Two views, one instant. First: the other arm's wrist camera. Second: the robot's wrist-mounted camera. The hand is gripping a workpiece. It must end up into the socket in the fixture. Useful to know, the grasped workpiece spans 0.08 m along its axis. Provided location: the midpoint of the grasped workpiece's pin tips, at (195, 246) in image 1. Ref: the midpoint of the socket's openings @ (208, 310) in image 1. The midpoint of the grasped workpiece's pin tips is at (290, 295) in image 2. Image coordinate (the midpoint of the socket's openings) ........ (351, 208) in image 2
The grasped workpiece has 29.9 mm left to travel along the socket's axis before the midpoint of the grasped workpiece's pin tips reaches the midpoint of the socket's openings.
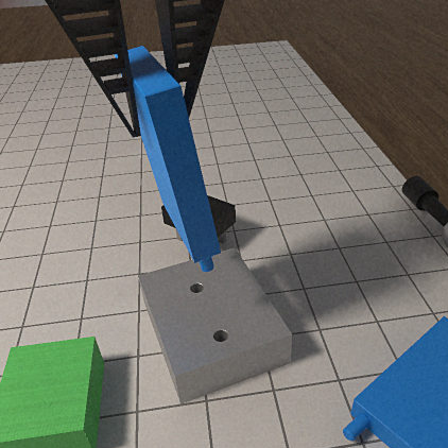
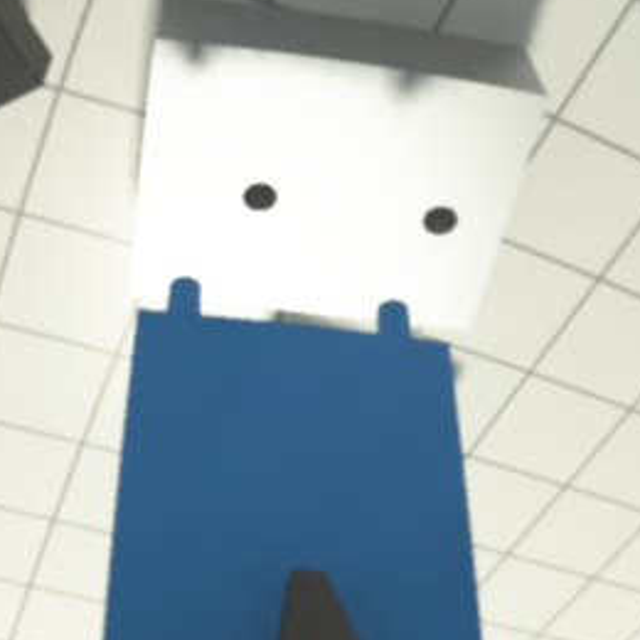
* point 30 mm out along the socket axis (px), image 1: (202, 262)
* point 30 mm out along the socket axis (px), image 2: (363, 307)
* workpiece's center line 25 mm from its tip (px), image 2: (290, 414)
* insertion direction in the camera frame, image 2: [-0.05, -0.79, 0.61]
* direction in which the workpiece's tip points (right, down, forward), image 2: [-0.02, -0.86, 0.51]
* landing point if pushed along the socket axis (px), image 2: (285, 197)
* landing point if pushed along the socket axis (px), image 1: (201, 293)
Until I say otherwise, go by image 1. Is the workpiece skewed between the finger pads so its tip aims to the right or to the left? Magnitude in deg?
7° right
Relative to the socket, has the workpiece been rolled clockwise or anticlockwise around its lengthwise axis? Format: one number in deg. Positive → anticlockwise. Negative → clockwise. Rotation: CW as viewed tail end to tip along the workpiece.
0
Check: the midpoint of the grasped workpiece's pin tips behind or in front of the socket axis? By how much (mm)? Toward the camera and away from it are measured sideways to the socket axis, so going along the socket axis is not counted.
12 mm behind
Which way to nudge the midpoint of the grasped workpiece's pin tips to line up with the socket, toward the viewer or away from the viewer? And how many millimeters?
12 mm toward
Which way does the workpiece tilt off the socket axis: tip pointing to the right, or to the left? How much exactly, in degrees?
7° right
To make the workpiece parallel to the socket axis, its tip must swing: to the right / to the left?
left
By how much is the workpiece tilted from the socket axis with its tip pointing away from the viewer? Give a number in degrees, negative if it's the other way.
+1
